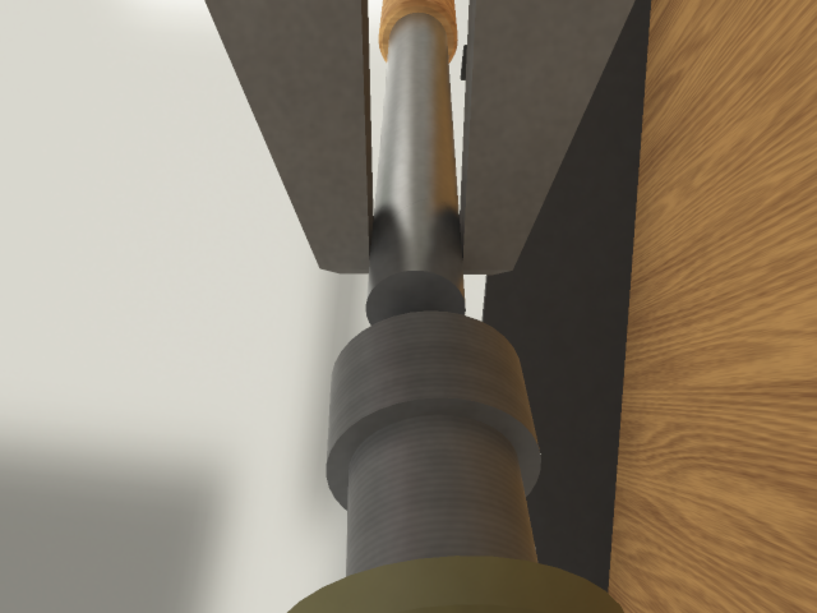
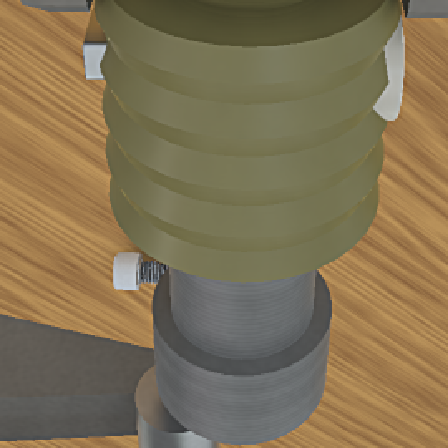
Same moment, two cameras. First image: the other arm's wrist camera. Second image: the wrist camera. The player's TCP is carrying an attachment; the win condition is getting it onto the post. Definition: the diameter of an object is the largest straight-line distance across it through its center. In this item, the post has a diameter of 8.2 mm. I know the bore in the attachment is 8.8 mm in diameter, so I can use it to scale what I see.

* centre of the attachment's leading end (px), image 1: [426, 381]
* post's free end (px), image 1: [415, 310]
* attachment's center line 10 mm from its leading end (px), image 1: [434, 477]
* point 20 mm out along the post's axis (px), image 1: [413, 519]
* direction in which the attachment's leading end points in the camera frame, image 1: [-0.03, -0.64, 0.77]
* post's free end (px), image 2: [178, 394]
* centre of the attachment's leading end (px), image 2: [240, 372]
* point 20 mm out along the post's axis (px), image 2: [175, 251]
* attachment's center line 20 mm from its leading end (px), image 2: [243, 215]
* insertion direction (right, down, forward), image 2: [-0.03, 0.80, 0.60]
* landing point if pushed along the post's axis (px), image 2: [240, 387]
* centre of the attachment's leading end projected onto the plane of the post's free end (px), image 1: [426, 362]
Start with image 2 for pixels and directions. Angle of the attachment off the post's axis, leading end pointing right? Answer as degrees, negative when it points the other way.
1
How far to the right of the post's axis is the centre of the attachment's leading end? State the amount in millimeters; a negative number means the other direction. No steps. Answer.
5.9
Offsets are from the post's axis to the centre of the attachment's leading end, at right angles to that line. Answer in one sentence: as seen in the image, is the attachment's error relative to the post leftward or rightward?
Its error is rightward.
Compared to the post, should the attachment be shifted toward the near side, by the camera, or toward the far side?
Toward the near side, 0.8 mm.
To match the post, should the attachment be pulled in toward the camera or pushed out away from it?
Pulled in
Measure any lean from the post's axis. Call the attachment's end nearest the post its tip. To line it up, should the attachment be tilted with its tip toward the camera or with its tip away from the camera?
Tilt it 3° with its tip away from the camera.
